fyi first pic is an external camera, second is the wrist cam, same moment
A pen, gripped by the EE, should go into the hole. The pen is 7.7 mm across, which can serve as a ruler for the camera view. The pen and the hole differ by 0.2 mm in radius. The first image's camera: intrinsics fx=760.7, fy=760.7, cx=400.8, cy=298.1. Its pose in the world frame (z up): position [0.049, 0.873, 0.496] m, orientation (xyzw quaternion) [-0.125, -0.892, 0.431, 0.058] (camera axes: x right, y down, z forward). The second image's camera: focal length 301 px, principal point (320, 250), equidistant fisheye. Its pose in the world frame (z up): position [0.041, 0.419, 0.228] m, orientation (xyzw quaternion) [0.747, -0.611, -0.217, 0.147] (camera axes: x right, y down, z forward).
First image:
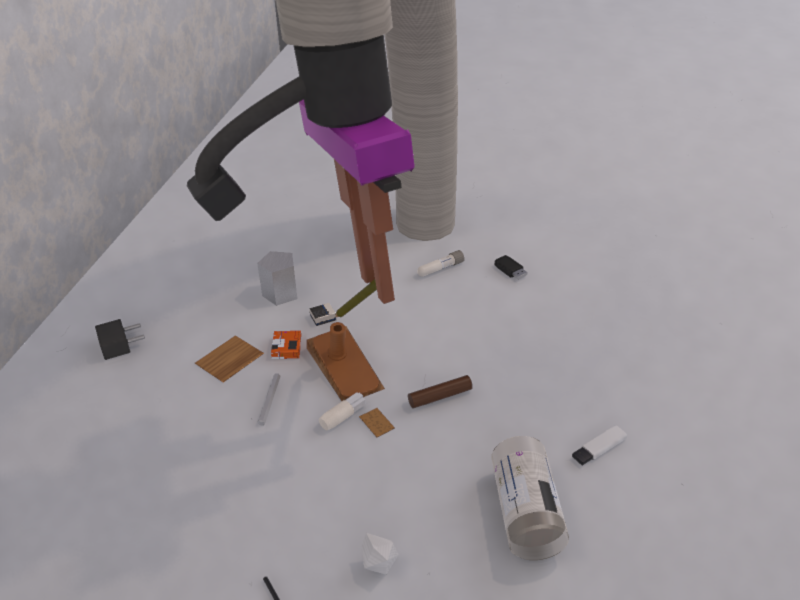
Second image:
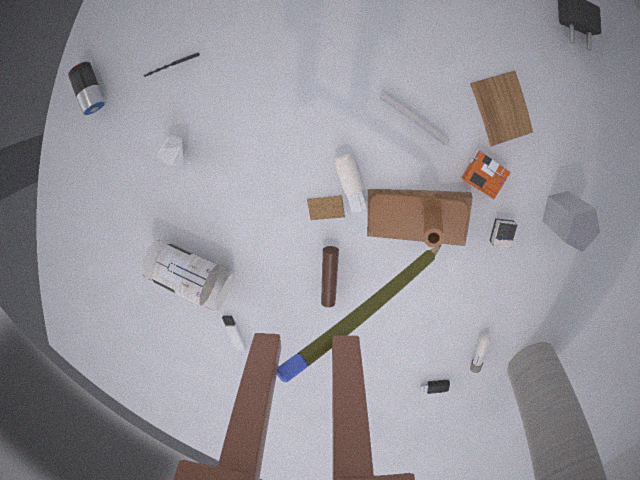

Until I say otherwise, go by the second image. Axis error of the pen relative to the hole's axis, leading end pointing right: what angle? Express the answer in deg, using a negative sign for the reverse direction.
31

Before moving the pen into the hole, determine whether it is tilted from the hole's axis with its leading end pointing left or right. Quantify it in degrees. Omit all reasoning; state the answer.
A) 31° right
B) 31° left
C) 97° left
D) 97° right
A
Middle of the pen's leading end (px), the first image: (335, 317)
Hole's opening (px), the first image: (337, 328)
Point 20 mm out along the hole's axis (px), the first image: (338, 313)
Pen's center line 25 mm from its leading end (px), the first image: (344, 309)
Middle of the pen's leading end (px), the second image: (440, 245)
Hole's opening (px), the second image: (433, 238)
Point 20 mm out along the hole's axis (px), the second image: (434, 252)
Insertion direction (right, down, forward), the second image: [0.31, -0.47, 0.82]
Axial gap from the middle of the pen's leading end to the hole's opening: 10 mm
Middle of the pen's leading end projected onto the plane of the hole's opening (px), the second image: (440, 238)
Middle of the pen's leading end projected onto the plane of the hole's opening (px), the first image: (335, 324)
